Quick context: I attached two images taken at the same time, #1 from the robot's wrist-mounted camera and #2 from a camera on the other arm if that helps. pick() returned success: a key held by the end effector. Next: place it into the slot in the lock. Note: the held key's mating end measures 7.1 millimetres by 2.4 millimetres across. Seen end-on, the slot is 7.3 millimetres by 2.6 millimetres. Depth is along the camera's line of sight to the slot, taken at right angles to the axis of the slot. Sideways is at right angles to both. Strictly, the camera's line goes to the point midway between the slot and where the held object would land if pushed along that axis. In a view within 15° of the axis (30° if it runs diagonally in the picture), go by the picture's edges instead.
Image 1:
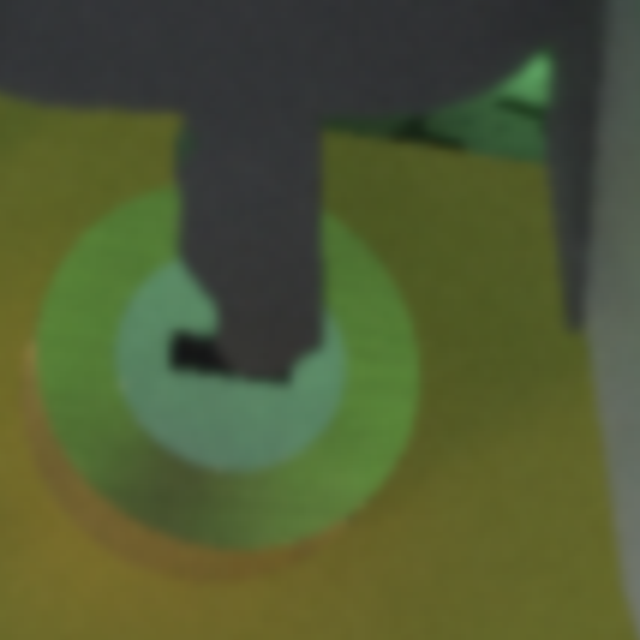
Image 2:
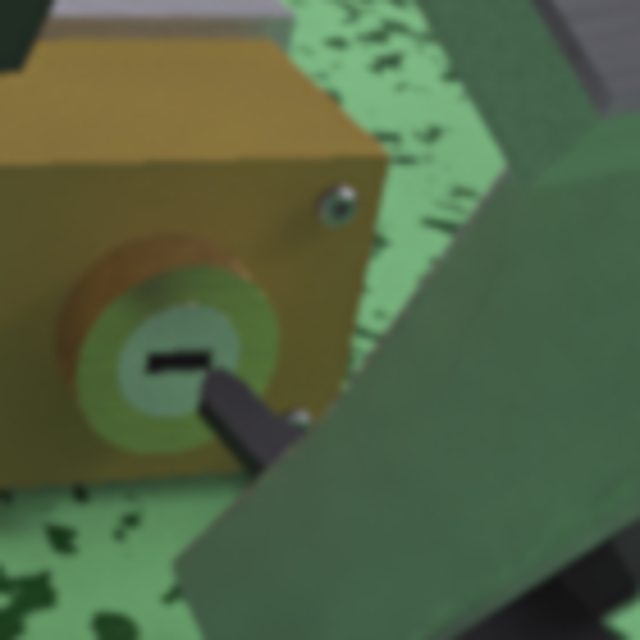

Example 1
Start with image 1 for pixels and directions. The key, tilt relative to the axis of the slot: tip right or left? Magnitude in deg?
17.0 degrees right
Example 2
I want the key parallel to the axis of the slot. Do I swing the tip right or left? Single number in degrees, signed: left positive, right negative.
17.0
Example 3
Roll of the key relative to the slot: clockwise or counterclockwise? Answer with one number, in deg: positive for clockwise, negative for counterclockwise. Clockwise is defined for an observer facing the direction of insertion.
0.0
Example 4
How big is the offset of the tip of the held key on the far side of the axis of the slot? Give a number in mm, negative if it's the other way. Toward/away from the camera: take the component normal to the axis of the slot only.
-2.4
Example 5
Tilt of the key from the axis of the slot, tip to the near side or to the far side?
Near side
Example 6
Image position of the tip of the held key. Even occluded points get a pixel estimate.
(258, 356)
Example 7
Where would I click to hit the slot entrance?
(231, 357)
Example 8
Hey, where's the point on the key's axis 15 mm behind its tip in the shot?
(246, 192)
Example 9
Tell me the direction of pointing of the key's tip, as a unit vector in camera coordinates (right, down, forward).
[-0.01, 0.61, 0.79]
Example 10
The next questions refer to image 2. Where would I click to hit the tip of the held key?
(210, 378)
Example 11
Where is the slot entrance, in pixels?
(179, 361)
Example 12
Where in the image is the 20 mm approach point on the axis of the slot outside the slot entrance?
(258, 473)
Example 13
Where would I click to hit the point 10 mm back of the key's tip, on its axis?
(270, 444)
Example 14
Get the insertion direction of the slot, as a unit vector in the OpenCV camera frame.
[-0.27, -0.39, 0.88]
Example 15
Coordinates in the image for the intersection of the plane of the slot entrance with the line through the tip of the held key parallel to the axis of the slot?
(181, 338)
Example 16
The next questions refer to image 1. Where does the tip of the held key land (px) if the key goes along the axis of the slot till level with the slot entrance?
(230, 403)
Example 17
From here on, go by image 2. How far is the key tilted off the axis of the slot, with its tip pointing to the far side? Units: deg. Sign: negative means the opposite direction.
-16.4
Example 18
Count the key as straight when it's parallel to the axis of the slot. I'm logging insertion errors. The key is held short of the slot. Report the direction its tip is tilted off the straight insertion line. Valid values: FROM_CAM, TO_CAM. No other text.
TO_CAM
